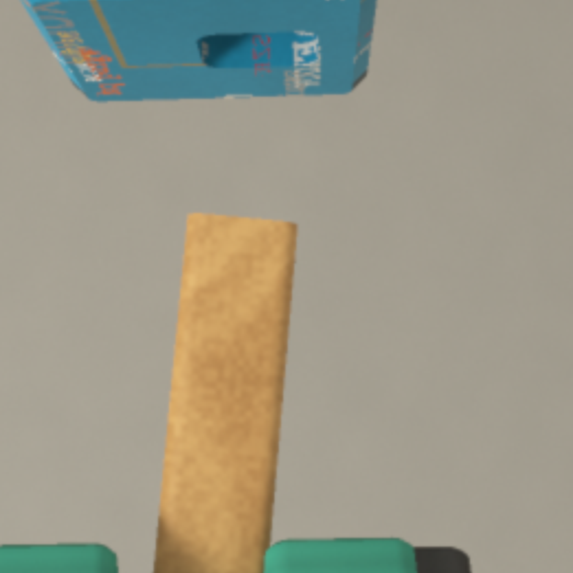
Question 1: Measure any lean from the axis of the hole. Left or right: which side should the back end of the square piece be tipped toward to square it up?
Right
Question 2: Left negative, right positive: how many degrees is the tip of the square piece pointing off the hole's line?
6.2°
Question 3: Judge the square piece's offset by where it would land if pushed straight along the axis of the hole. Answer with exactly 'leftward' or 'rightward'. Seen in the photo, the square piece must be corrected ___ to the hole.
rightward
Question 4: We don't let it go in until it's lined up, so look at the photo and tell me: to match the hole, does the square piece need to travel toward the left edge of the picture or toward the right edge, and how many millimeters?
Toward the right edge, 1.5 mm
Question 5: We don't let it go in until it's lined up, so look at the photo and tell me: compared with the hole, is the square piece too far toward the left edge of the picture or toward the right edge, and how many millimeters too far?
Toward the left edge, 1.5 mm
